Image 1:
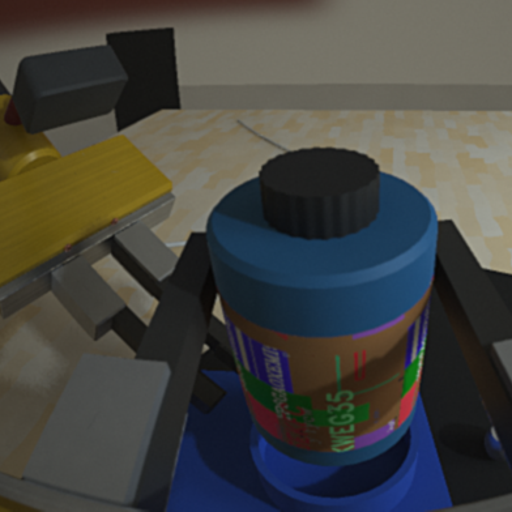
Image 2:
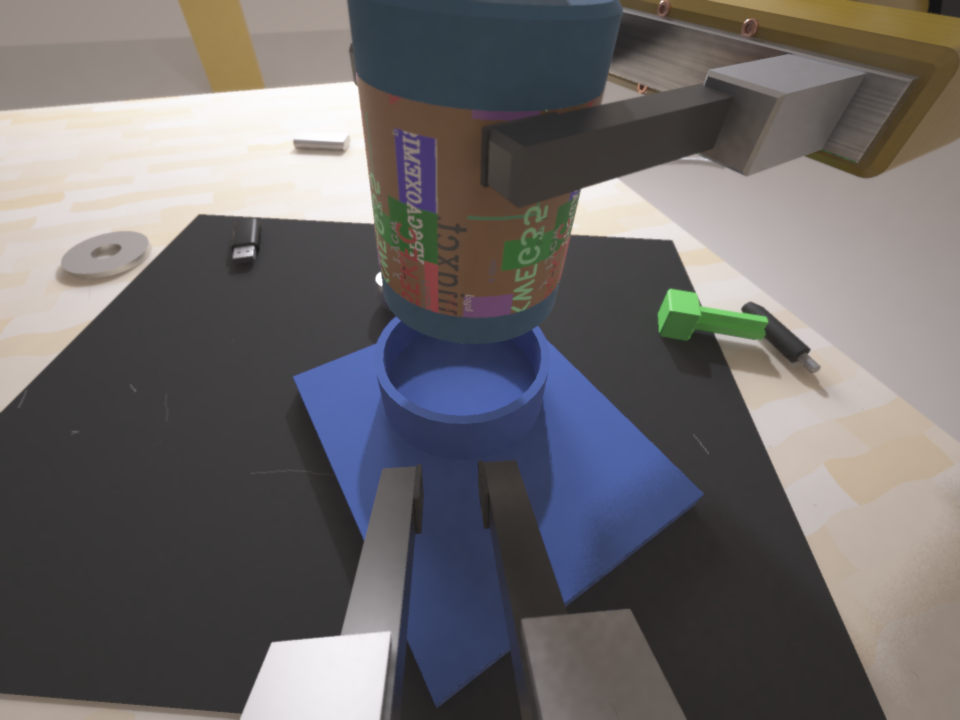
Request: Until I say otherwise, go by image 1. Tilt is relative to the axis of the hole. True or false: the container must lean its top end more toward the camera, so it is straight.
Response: False

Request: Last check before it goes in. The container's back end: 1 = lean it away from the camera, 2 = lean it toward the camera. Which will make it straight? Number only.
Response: 1

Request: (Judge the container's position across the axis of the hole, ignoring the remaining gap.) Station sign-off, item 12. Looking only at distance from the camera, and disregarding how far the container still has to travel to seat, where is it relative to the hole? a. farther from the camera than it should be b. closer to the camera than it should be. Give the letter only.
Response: b

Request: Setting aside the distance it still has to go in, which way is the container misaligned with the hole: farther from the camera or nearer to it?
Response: Nearer
